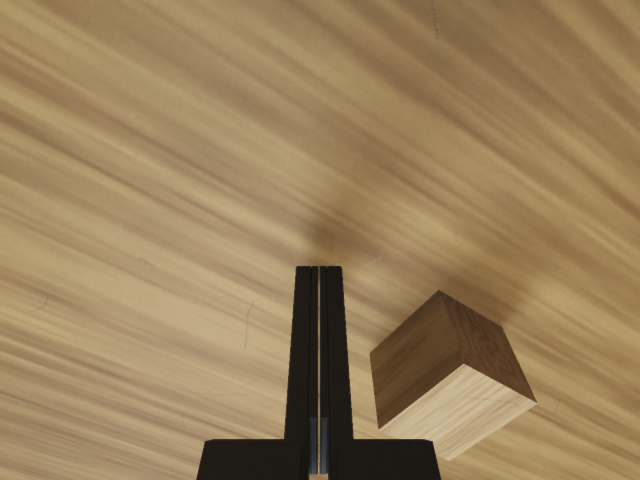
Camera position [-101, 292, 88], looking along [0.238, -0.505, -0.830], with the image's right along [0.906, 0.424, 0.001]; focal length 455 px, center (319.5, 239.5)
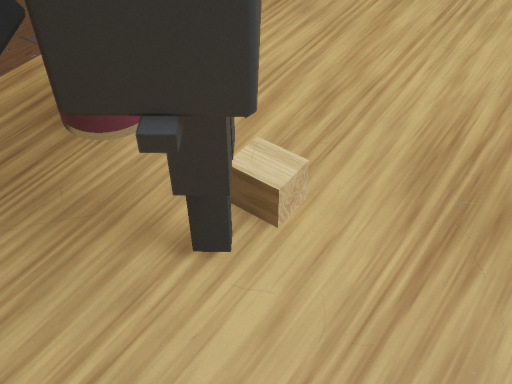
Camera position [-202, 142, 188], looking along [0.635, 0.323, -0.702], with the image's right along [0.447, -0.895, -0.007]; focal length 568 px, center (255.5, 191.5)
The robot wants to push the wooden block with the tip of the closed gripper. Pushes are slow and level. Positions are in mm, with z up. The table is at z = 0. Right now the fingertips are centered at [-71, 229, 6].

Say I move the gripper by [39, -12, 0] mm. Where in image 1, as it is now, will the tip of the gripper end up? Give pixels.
[431, 368]

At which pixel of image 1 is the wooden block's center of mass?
[444, 375]

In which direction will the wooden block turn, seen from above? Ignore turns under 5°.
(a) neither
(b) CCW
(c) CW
b

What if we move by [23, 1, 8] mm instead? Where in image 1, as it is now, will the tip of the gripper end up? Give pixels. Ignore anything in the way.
[410, 346]

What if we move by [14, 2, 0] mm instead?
[375, 305]
